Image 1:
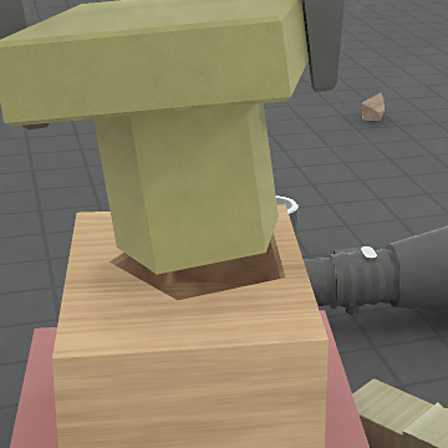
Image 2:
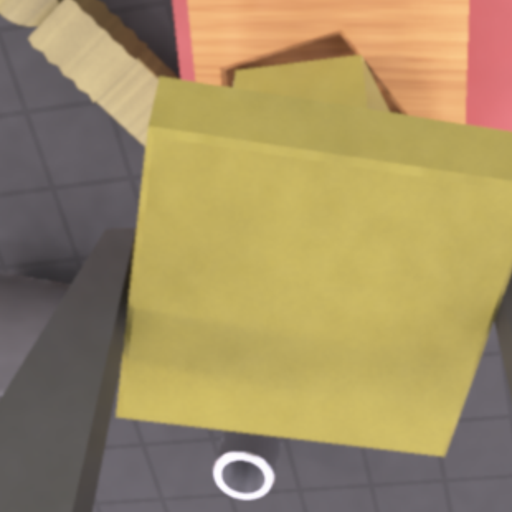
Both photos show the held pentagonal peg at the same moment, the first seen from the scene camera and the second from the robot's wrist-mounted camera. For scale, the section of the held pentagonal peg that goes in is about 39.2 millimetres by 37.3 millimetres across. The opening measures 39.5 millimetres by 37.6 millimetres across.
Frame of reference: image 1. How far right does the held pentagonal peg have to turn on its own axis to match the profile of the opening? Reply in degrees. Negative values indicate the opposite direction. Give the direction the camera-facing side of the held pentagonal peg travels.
13
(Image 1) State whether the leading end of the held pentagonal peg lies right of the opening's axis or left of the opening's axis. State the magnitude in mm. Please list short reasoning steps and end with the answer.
Leading end at (202,239), opening at (204,257)
Gap along the axis ≈ 4.6 mm
Pushed straight in, it lands at (202,257)
Its miss has a component of 1.6 px left
Scale that way ≈ 4.27 px/mm
Offset = 1.6 / 4.27 = 0.4 mm
Answer: Left, 0.4 mm
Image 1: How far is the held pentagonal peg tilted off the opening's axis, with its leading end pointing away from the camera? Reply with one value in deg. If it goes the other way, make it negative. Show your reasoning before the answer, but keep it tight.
If it were straight, the held pentagonal peg would be seen about 65° from end-on
It's seen about 71° from end-on
Its back end leans 71 - 65 = 6° away from the camera, so its leading end points towards the camera
Answer: -6
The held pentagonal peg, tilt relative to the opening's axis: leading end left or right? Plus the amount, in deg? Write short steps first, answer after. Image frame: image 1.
Leading end at (202,239)
50 mm back along its center line: (170,30)
If it were straight, that would be at (200,33)
The difference has a component of 30.6 px left
At about 4.6 px/mm, that's 30.6 / 4.6 = 6.7 mm
Its back end leans asin(6.7 / 50) = 8° that way, so its leading end points right
Answer: Right, 8°
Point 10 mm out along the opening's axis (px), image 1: (204,218)
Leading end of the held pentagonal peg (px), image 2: (310,137)
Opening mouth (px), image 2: (311,128)
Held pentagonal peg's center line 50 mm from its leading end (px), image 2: (313,294)
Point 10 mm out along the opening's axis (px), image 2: (304,149)
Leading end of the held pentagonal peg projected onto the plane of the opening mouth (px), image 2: (312,127)
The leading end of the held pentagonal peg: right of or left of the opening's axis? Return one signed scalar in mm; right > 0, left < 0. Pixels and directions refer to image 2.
0.4
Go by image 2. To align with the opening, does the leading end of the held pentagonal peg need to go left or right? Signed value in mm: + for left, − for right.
0.4
